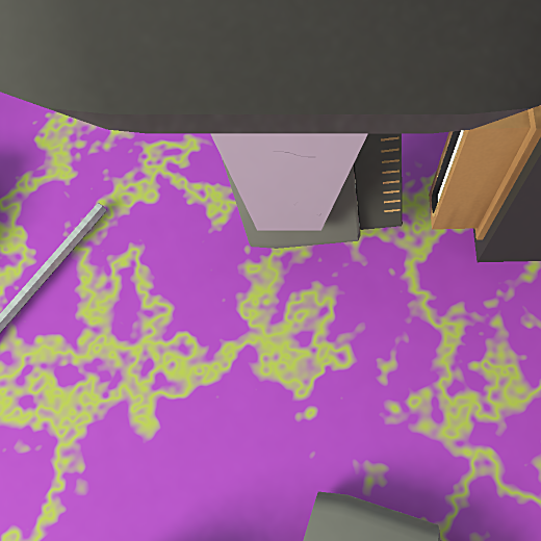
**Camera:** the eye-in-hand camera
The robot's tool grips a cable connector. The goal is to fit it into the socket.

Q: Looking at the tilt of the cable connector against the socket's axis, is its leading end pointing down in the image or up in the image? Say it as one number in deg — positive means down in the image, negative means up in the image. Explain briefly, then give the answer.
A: Leading end at (401, 168)
10 mm back along its center line: (353, 173)
If it were straight, that would be at (353, 169)
The difference has a component of 3.8 px down in the image
At about 4.86 px/mm, that's 3.8 / 4.86 = 0.8 mm
Its back end leans asin(0.8 / 10) = 5° that way, so its leading end points up in the image
Answer: -5

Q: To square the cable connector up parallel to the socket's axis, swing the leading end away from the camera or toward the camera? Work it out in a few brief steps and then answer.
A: If it were straight, the cable connector would be seen about 82° from end-on
It's seen about 87° from end-on
Its back end leans 87 - 82 = 5° away from the camera, so its leading end points toward the camera
Answer: Away

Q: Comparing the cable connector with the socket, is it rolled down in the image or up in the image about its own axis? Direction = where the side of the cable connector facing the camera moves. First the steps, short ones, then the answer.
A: Across its leading end, its midline runs from (400, 101) to (401, 221)
Matched to the socket, that would run from (401, 118) to (400, 206)
So it's rolled about 16° up in the image
Answer: Up

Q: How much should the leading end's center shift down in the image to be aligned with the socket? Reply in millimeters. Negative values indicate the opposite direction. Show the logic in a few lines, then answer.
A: Leading end at (401, 168), socket at (445, 166)
Gap along the axis ≈ 9.4 mm
Pushed straight in, it lands at (445, 166)
Its miss has a component of 0.2 px up in the image
Scale that way ≈ 4.93 px/mm
Offset = 0.2 / 4.93 = 0.0 mm
Answer: 0.0

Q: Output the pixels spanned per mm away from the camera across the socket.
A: 1.0

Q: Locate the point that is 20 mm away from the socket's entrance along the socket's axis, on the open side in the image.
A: (350, 169)

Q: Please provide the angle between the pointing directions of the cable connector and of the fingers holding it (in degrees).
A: 100

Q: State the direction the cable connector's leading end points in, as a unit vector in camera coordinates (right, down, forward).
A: [0.99, -0.07, -0.16]
